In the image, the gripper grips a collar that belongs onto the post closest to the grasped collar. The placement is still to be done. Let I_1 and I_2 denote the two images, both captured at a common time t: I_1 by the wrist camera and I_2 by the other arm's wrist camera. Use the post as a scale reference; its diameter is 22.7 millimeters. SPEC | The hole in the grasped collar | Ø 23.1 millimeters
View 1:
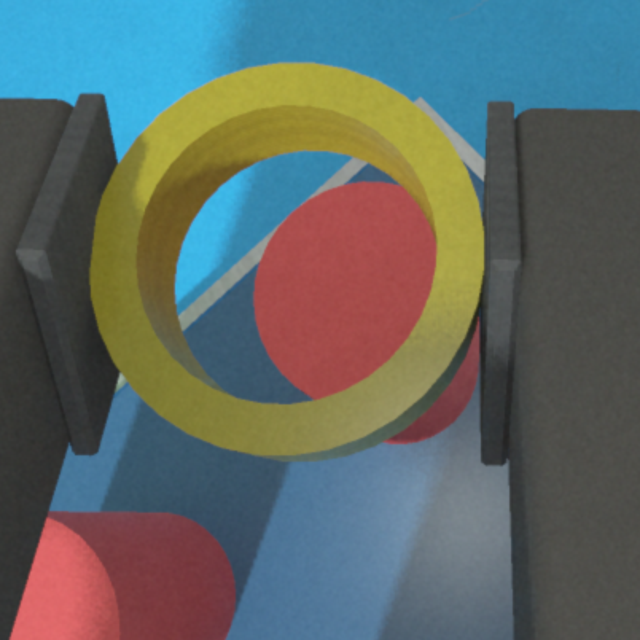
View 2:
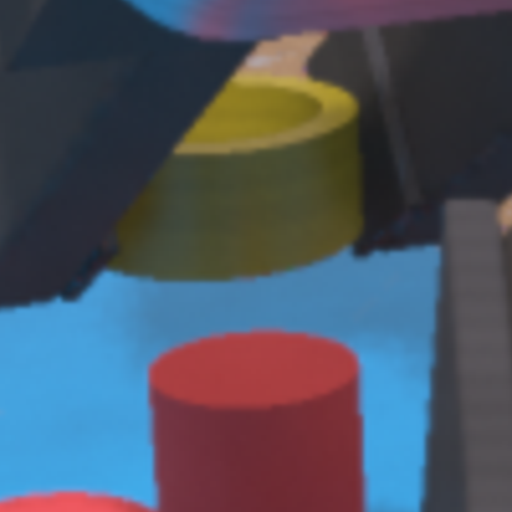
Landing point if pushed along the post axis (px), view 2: (225, 379)
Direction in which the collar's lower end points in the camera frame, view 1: [0.04, 0.33, 0.94]
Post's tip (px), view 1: (367, 292)
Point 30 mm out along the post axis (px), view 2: (238, 95)
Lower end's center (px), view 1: (307, 279)
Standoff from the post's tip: 16.0 mm
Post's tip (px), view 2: (253, 367)
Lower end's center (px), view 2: (216, 234)
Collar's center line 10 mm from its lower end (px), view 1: (291, 256)
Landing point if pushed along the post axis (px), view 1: (328, 308)

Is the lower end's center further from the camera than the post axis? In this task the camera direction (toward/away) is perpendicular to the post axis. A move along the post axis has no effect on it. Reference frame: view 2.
No

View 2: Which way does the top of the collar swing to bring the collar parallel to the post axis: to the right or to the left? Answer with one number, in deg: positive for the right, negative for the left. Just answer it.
0
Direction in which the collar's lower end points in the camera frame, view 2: [0.06, 0.96, 0.28]
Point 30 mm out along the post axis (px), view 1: (336, 225)

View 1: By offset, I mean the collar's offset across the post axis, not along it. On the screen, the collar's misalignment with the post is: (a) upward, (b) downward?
(b) downward

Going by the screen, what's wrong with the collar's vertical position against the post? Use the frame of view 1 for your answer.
It's low
